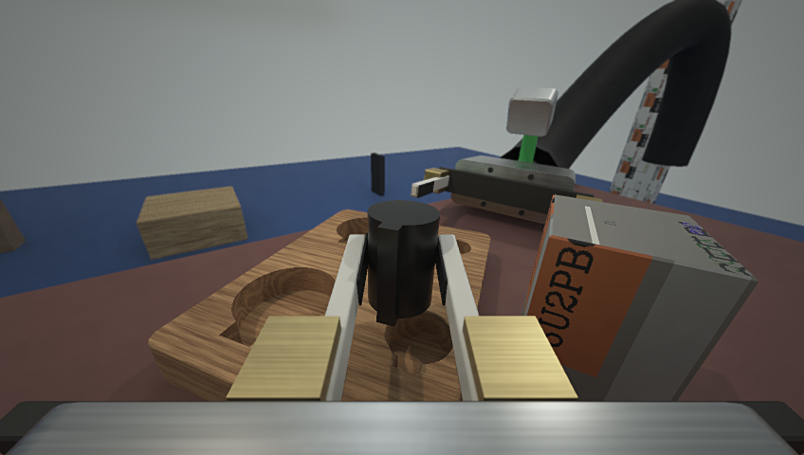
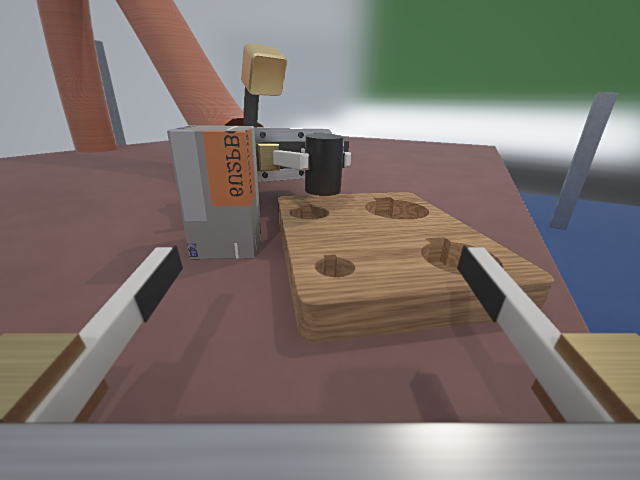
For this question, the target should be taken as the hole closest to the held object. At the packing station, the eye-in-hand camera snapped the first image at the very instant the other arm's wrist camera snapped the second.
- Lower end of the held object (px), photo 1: (399, 296)
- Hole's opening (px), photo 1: (419, 334)
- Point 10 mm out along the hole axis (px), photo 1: (421, 315)
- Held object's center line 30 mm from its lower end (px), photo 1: (403, 227)
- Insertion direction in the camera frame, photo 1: [-0.03, 0.90, 0.43]
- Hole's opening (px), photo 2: (309, 212)
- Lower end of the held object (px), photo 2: (322, 190)
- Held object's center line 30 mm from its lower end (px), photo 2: (324, 145)
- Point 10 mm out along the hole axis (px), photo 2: (309, 198)
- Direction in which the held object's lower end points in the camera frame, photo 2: [-0.03, 0.89, 0.45]
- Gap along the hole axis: 16 mm
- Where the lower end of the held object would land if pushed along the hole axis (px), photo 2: (322, 211)
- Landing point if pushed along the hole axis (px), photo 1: (398, 326)
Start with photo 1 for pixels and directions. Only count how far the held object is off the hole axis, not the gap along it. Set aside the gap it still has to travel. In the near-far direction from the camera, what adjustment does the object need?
Move it nearer the camera.
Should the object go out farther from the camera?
No
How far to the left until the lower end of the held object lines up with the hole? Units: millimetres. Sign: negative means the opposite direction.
-9
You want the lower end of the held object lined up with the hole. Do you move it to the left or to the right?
Right
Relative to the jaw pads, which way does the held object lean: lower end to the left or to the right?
Left
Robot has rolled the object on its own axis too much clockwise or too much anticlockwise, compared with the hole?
anticlockwise
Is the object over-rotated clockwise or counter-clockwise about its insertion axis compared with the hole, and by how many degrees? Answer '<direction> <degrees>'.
counter-clockwise 3
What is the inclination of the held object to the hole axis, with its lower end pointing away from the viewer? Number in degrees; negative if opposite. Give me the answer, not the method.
-2
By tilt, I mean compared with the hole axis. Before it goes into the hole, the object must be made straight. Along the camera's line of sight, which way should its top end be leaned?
Toward the camera
